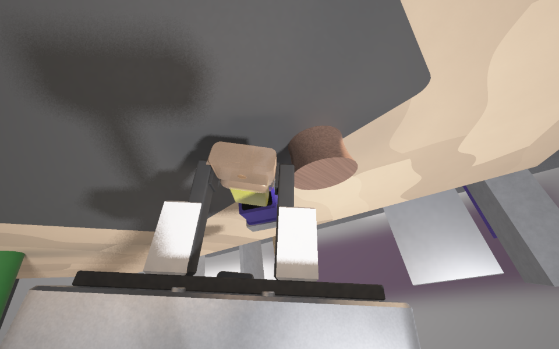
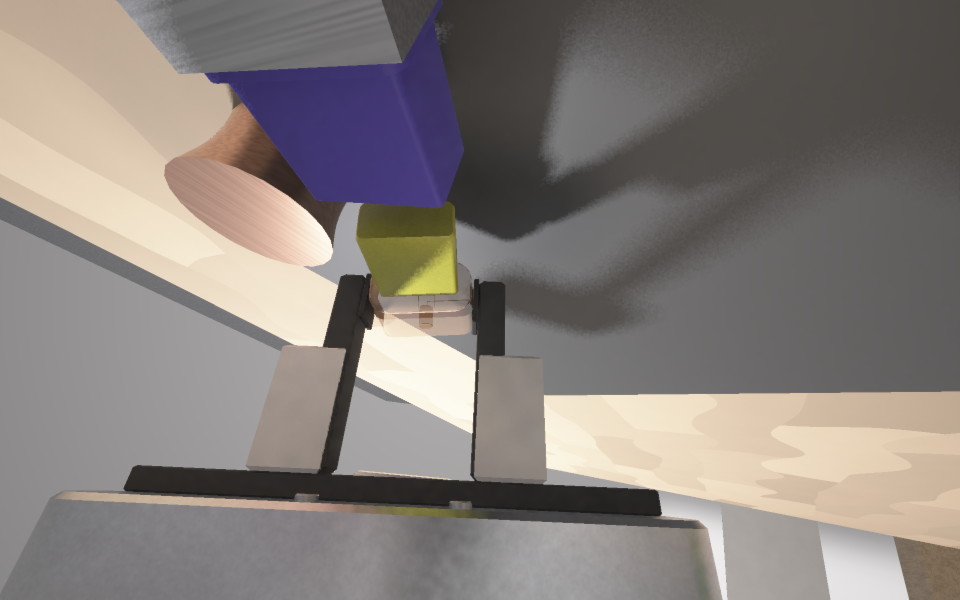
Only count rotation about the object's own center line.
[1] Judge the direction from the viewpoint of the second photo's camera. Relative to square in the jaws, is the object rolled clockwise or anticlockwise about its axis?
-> Anticlockwise
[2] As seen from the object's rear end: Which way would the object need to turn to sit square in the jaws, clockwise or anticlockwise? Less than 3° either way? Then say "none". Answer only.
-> Anticlockwise
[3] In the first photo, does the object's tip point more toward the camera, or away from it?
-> Away
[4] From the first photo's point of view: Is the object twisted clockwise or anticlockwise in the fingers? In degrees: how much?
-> 5.6° clockwise
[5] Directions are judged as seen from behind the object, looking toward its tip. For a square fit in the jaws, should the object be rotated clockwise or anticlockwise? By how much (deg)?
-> 5.6° anticlockwise
